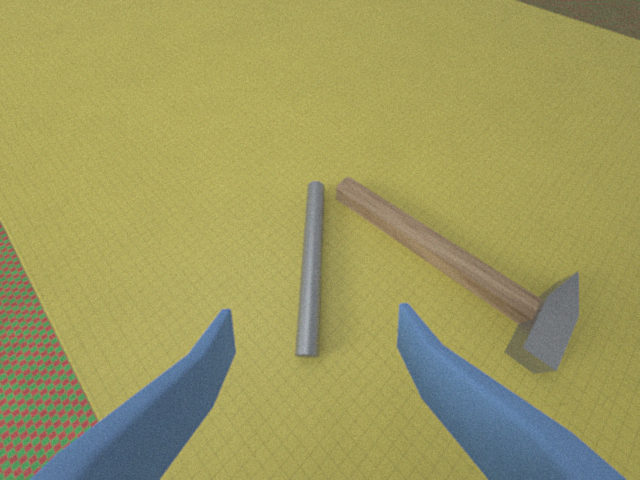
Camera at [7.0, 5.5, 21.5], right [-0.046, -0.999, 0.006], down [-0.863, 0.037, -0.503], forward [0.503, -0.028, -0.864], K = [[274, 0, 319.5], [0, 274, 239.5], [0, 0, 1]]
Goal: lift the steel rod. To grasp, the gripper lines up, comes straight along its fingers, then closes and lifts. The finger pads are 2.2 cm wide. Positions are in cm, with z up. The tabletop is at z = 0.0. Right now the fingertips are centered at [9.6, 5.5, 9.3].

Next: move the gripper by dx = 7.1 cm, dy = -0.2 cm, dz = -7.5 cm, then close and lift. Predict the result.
It's held firmly, and lifts cleanly.
